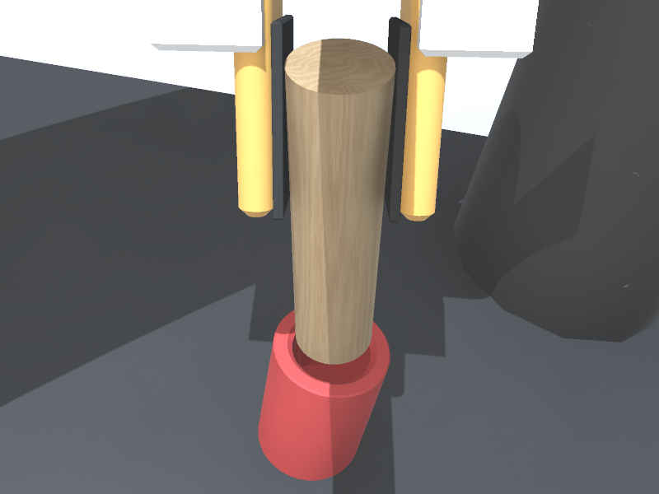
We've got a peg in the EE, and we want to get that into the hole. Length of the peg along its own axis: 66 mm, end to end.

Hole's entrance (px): (332, 346)
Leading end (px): (333, 332)
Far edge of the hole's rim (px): (340, 317)
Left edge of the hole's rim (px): (294, 335)
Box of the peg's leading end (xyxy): [295, 303, 371, 364]
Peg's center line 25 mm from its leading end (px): (335, 253)
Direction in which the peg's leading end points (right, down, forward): [-0.01, 0.71, 0.70]
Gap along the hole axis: 3.2 mm
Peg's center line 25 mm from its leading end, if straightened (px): (355, 253)
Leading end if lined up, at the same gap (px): (335, 337)
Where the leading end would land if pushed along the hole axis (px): (331, 341)

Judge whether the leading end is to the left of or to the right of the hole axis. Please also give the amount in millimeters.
0.6 mm left

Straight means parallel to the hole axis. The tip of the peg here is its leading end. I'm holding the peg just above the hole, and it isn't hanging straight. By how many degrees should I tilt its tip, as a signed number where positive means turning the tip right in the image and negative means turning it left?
-8°

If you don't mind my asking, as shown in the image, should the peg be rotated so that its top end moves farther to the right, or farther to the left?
Its top end should move 8° farther to the right.

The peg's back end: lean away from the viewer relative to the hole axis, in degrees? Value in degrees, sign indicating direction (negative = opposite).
-3

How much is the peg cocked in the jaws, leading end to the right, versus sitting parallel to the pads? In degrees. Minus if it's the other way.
0

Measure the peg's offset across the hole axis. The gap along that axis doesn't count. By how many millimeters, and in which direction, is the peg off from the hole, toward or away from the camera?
1.1 mm away from the camera
